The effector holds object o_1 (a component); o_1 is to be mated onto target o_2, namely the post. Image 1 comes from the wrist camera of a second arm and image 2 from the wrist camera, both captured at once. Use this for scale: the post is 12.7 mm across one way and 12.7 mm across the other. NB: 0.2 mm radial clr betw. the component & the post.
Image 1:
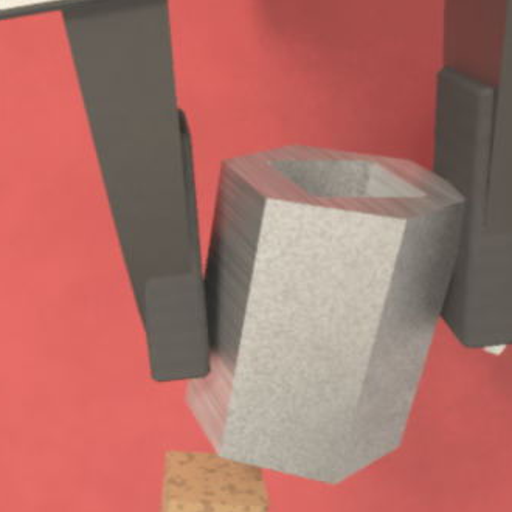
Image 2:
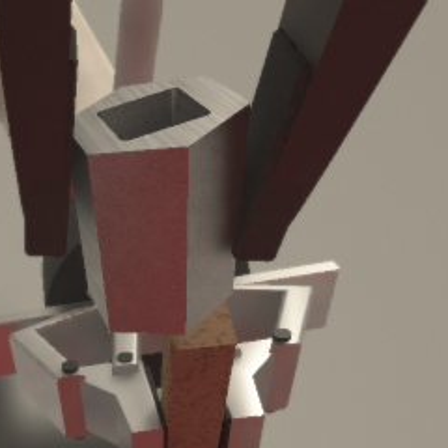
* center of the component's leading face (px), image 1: (288,424)
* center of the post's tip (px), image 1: (215,477)
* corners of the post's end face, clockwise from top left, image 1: (165,450), (257,455), (270,507), (169,501)
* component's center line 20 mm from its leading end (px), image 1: (321,278)
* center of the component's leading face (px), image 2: (157,294)
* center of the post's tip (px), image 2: (199,325)
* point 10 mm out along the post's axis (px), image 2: (203,284)
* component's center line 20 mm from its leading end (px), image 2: (153,192)
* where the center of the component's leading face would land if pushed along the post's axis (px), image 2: (156,328)
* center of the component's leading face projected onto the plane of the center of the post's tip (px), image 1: (278,482)
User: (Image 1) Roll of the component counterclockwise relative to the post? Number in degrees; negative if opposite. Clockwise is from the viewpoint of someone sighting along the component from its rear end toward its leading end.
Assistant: 15
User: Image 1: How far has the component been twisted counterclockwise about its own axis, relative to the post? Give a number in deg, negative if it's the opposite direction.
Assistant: 15
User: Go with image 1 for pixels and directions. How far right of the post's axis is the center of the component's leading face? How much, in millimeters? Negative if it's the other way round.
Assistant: 8.2
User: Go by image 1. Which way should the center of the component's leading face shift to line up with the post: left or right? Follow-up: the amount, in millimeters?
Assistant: 8.2 mm left
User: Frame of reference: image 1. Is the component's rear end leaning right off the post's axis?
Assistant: yes
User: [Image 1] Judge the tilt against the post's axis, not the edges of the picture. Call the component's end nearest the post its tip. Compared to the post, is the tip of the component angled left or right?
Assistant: Left.
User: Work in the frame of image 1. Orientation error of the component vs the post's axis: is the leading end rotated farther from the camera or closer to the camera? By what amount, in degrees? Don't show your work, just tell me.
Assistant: 2 deg farther
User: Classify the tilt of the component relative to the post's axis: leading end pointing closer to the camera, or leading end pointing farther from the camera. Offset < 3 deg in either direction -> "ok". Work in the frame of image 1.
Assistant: ok
